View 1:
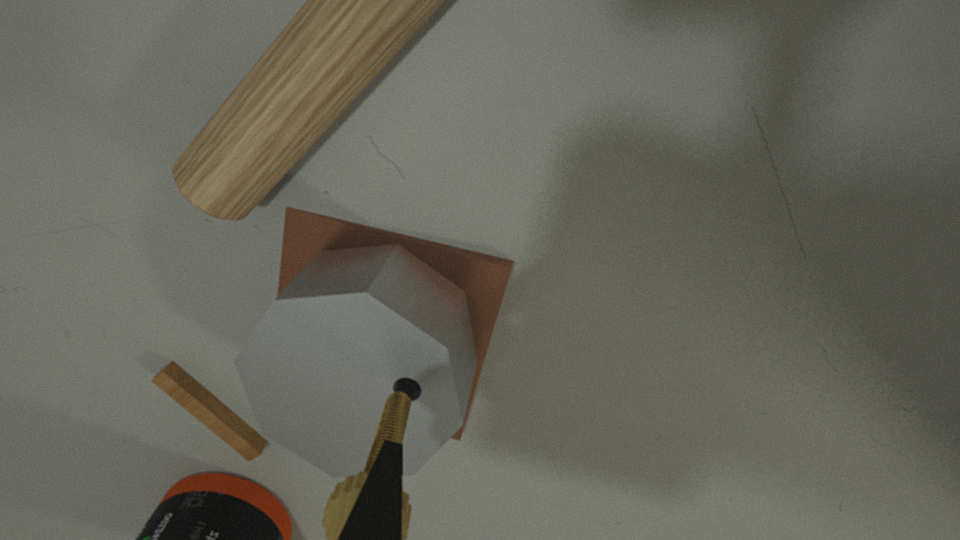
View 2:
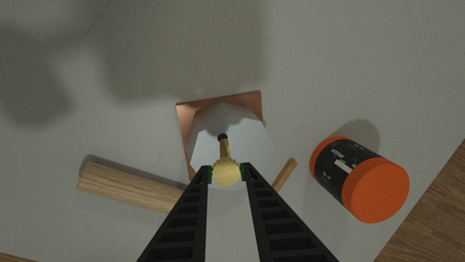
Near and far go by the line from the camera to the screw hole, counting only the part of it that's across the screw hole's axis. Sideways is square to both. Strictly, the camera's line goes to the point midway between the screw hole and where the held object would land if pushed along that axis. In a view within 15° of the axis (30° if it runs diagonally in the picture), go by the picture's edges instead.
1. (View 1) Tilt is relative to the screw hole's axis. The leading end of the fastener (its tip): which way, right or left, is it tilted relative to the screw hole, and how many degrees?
Left, 3.2°
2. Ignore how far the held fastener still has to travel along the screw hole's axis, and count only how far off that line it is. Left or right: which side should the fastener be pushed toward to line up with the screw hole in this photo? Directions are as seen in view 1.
right
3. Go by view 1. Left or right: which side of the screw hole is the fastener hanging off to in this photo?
left
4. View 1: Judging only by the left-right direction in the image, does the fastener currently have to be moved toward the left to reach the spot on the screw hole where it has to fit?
No
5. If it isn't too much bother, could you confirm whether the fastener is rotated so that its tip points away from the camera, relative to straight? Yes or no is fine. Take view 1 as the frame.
Yes
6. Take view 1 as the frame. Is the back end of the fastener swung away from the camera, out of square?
No
